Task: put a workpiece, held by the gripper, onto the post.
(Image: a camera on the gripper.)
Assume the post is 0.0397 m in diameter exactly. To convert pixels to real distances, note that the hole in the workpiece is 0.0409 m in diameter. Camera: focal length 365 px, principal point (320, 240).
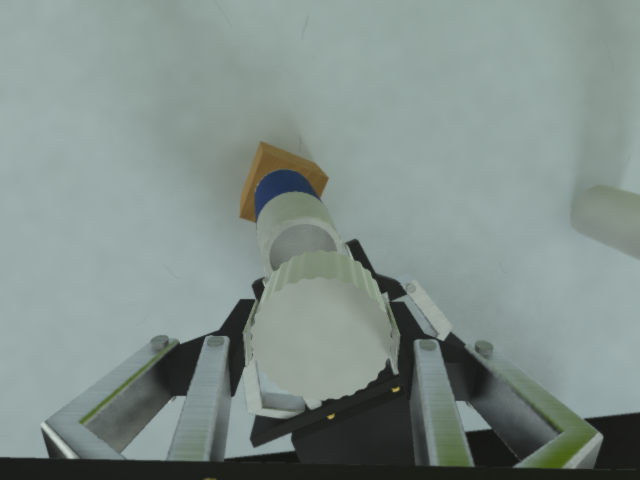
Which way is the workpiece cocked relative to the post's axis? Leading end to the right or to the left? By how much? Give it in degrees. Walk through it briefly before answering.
Leading end at (321, 306)
20 mm back along its center line: (321, 335)
If it were straight, that would be at (333, 339)
The difference has a component of 10.1 px to the left
At about 3.09 px/mm, that's 10.1 / 3.09 = 3.3 mm
Its rear end leans asin(3.3 / 20) = 9° that way, so its leading end points to the right
=> Right, 9°
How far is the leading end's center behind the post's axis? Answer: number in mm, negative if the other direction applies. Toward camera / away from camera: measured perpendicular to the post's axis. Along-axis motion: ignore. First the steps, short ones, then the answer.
Leading end at (321, 306), post at (303, 256)
Gap along the axis ≈ 41.8 mm
Pushed straight on, it lands at (305, 258)
Its miss has a component of 3.1 px away from the viewer
Scale that way ≈ 1.87 px/mm
Offset = 3.1 / 1.87 = 1.7 mm
=> 1.7
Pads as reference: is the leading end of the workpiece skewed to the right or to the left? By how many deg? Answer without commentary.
0°
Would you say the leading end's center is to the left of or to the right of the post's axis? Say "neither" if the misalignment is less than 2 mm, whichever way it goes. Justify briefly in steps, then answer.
Leading end at (321, 306), post at (303, 256)
Gap along the axis ≈ 41.8 mm
Pushed straight on, it lands at (305, 258)
Its miss has a component of 1.1 px to the right
Scale that way ≈ 2.1 px/mm
Offset = 1.1 / 2.1 = 0.5 mm
=> neither
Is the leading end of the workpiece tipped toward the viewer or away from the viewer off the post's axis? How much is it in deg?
Away, 8°
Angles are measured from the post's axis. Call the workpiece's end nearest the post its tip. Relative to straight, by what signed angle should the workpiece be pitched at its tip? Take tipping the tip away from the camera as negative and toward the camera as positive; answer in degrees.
+8°
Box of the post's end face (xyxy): [263, 218, 342, 290]
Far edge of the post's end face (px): (314, 288)
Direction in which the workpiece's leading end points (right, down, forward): [0.01, -0.31, 0.95]
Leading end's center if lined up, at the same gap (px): (319, 303)
